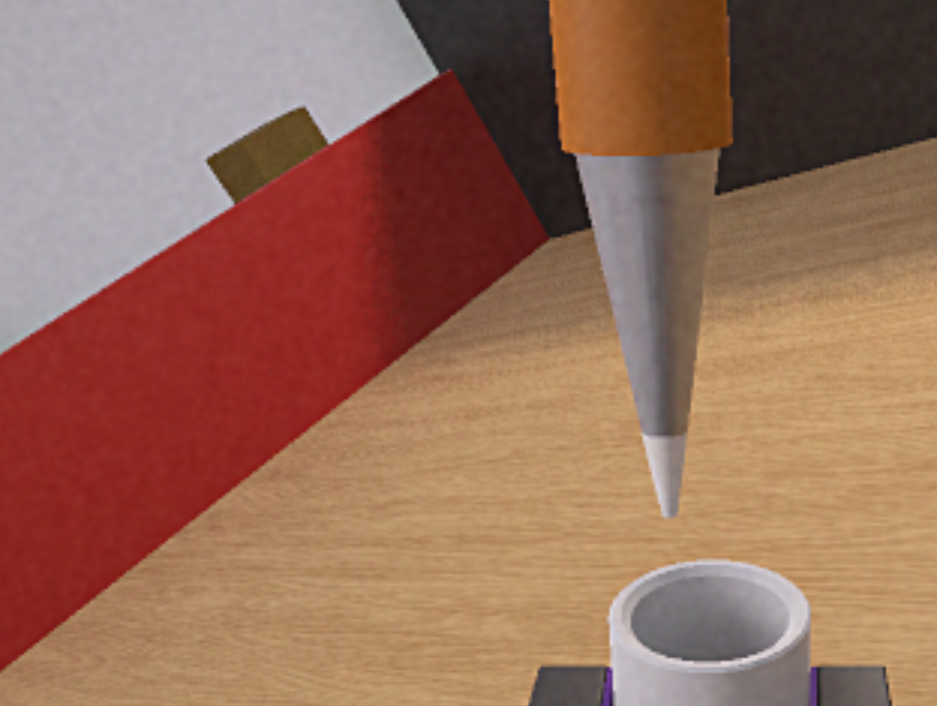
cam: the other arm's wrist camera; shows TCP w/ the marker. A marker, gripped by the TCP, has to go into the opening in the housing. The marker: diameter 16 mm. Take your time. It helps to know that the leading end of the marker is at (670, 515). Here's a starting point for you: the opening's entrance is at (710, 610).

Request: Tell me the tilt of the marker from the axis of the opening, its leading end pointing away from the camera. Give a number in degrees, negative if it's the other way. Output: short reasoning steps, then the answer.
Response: Leading end at (670, 515)
30 mm back along its center line: (652, 227)
If it were straight, that would be at (659, 237)
The difference has a component of 12.4 px further from the camera
At about 3.3 px/mm, that's 12.4 / 3.3 = 3.8 mm
Its tail end leans asin(3.8 / 30) = 7° that way, so its leading end points nearer to the camera
Answer: -7
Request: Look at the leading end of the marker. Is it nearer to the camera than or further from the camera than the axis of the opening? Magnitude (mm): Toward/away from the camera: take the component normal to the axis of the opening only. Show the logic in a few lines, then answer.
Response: Leading end at (670, 515), opening at (710, 610)
Gap along the axis ≈ 10.3 mm
Pushed straight in, it lands at (673, 597)
Its miss has a component of 14.5 px further from the camera
Scale that way ≈ 5.02 px/mm
Offset = 14.5 / 5.02 = 2.9 mm
Answer: Further, 2.9 mm
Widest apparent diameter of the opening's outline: 160 px
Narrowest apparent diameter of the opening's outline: 88 px
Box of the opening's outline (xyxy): [630, 568, 790, 656]
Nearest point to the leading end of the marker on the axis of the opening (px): (708, 527)
